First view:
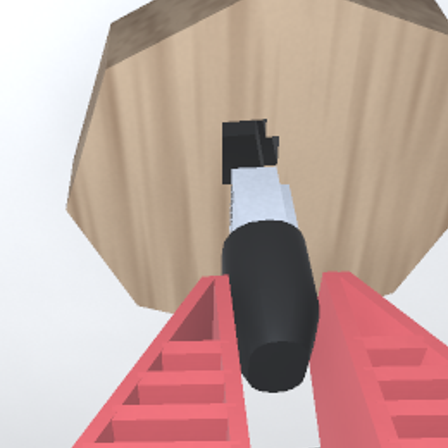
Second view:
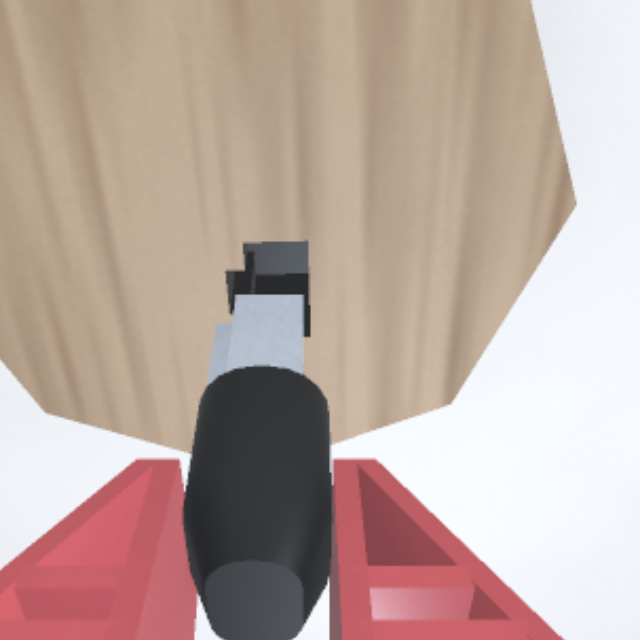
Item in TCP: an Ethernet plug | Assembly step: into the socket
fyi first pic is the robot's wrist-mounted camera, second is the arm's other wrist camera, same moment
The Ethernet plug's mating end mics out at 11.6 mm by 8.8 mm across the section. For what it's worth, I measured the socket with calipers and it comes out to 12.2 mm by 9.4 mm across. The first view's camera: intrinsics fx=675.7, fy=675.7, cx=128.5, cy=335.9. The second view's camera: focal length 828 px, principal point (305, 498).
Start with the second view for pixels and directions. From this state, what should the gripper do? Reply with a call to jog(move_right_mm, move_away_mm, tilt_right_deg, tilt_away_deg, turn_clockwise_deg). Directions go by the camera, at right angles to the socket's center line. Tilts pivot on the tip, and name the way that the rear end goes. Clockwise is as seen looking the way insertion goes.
jog(0.5, 0.6, 0, 0, -2)
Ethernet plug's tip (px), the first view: (251, 197)
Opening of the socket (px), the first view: (243, 153)
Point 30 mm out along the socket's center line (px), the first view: (260, 276)
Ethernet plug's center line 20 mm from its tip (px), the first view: (265, 286)
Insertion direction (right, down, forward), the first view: [0.03, -0.75, 0.66]
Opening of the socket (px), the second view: (278, 291)
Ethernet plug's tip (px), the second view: (271, 343)
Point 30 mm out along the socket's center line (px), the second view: (269, 468)
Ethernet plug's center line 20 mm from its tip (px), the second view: (263, 474)
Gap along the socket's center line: 1.14 cm
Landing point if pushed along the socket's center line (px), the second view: (274, 286)
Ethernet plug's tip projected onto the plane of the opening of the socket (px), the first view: (245, 156)
